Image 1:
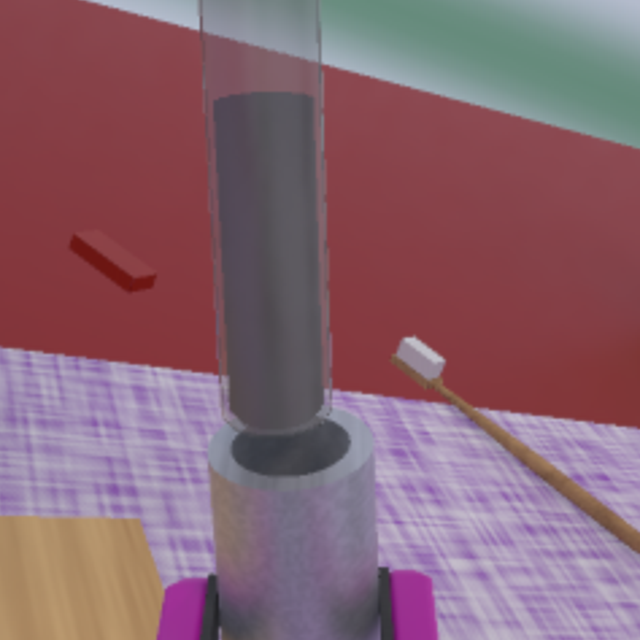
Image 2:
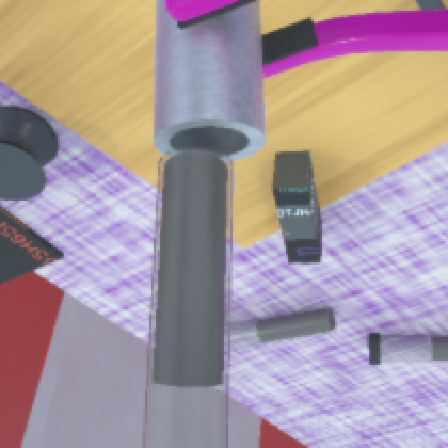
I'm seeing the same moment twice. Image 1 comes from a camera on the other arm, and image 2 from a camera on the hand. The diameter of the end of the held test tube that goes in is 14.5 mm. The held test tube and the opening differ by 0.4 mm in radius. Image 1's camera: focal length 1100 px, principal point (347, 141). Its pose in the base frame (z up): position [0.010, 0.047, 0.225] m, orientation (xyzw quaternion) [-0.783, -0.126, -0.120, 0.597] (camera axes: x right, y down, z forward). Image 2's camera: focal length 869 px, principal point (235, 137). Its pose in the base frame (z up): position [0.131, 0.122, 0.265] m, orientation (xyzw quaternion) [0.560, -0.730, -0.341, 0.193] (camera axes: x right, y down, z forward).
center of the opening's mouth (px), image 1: (290, 444)

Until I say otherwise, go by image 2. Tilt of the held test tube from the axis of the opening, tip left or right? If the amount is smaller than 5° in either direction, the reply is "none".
none

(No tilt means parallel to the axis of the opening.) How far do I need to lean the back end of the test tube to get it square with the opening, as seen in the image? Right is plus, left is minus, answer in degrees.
2°
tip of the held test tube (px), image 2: (196, 159)
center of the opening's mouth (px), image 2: (209, 142)
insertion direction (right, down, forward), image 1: [0.04, 0.97, 0.25]
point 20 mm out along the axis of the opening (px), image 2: (210, 243)
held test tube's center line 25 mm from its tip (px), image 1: (269, 232)
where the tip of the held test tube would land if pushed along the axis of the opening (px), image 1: (278, 430)
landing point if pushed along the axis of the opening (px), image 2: (196, 148)
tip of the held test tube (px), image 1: (277, 415)
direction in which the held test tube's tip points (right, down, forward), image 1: [0.03, 0.98, 0.22]

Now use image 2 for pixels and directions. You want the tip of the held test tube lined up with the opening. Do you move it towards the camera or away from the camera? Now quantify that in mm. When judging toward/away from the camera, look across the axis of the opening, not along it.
3.1 mm towards

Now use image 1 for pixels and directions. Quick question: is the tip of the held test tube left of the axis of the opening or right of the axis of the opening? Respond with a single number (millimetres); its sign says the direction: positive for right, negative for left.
-1.5

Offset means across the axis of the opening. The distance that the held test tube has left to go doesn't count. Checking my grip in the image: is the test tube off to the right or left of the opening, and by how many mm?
Left, 1.5 mm

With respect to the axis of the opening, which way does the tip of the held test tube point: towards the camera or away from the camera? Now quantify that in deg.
2° towards

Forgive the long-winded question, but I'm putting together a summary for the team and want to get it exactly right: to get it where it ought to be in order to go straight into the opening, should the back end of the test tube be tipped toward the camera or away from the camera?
Toward
